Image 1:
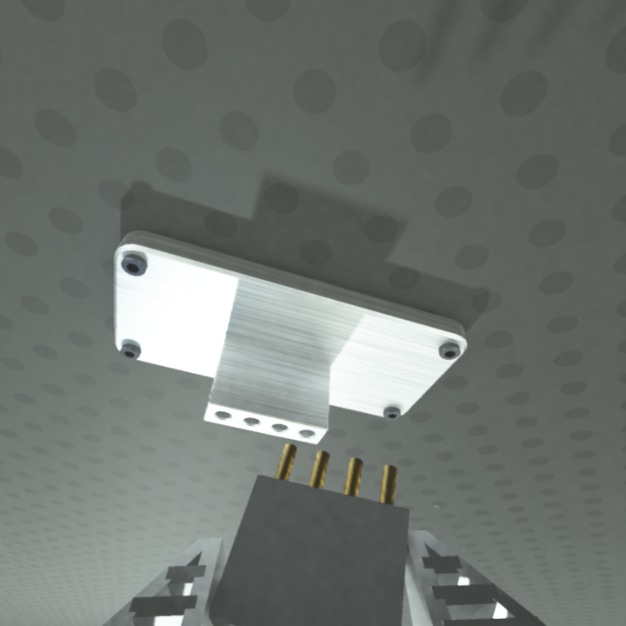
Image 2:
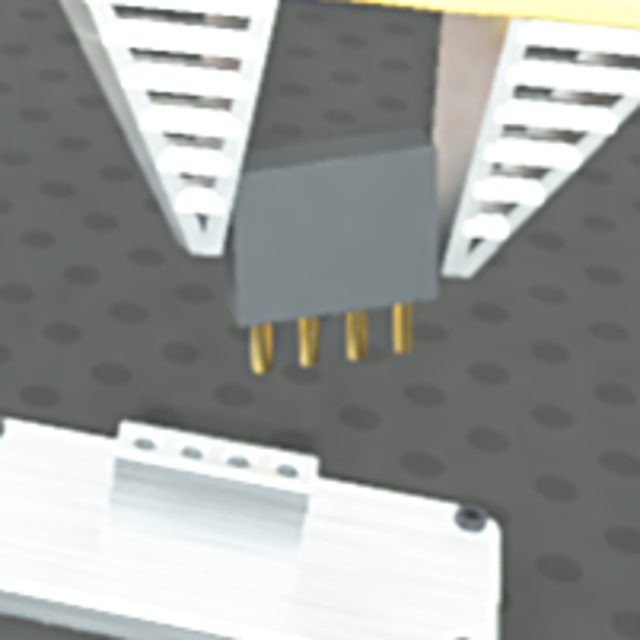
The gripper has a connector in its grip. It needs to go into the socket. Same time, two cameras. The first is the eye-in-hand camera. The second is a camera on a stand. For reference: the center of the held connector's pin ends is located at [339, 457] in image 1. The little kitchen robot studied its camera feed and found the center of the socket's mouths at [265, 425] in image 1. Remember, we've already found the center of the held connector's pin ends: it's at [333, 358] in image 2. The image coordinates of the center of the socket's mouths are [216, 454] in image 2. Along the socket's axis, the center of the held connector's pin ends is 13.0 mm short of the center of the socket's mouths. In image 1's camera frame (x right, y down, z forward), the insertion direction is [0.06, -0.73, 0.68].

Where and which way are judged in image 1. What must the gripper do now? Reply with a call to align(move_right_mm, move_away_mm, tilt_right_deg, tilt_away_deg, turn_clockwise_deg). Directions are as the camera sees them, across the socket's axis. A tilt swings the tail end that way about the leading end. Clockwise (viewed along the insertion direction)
align(-19.6, 11.3, 10, 5, 19)

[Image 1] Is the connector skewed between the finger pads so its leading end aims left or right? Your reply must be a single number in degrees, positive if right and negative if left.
15
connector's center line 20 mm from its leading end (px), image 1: [321, 543]
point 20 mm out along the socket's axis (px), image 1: [254, 498]
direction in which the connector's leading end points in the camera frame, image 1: [0.23, -0.64, 0.74]
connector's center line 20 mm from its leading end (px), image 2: [329, 252]
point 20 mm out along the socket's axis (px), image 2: [232, 355]
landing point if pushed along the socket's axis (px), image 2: [320, 420]
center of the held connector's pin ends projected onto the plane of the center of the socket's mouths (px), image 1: [340, 410]
